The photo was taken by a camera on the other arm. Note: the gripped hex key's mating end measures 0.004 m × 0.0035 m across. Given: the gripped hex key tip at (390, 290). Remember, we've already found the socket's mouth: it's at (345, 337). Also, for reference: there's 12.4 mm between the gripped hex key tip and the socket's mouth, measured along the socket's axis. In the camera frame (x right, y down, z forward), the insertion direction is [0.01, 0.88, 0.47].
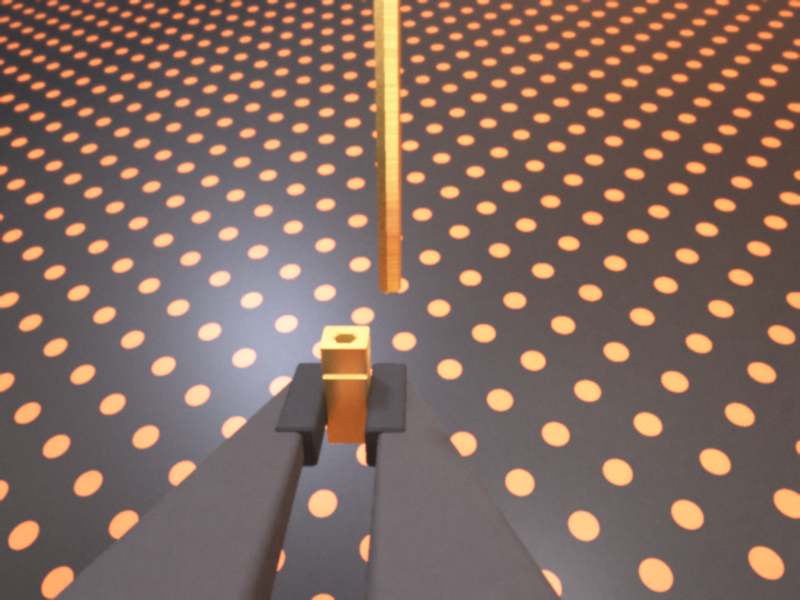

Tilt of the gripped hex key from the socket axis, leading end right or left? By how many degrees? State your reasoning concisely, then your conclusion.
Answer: Leading end at (390, 290)
30 mm back along its center line: (388, 110)
If it were straight, that would be at (387, 113)
The difference has a component of 2.1 px right
At about 6.5 px/mm, that's 2.1 / 6.5 = 0.3 mm
Its tail end leans asin(0.3 / 30) = 1° that way, so its leading end points left
Final answer: Left, 1 degree

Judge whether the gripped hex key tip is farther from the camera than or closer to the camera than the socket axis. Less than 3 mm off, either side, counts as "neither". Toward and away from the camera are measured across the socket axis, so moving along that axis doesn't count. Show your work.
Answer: Leading end at (390, 290), socket at (345, 337)
Gap along the axis ≈ 12.4 mm
Pushed straight in, it lands at (391, 349)
Its miss has a component of 14.7 px closer to the camera
Scale that way ≈ 2.82 px/mm
Offset = 14.7 / 2.82 = 5.2 mm
Final answer: Closer

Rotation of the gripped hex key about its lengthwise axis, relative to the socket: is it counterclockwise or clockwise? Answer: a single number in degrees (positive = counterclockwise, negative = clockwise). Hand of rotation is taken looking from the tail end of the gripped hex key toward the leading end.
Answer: 18

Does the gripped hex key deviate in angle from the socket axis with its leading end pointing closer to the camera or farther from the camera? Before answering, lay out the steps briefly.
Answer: Leading end at (390, 290)
30 mm back along its center line: (388, 110)
If it were straight, that would be at (387, 113)
The difference has a component of 3.7 px farther from the camera
At about 1.23 px/mm, that's 3.7 / 1.23 = 3.0 mm
Its tail end leans asin(3.0 / 30) = 6° that way, so its leading end points closer to the camera
Final answer: Closer

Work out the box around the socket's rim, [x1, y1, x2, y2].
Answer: [334, 332, 356, 342]

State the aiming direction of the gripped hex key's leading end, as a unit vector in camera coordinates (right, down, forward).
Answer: [0.00, 0.93, 0.38]

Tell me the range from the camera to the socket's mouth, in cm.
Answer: 11.3 cm

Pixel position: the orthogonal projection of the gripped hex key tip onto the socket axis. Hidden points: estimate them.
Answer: (341, 279)
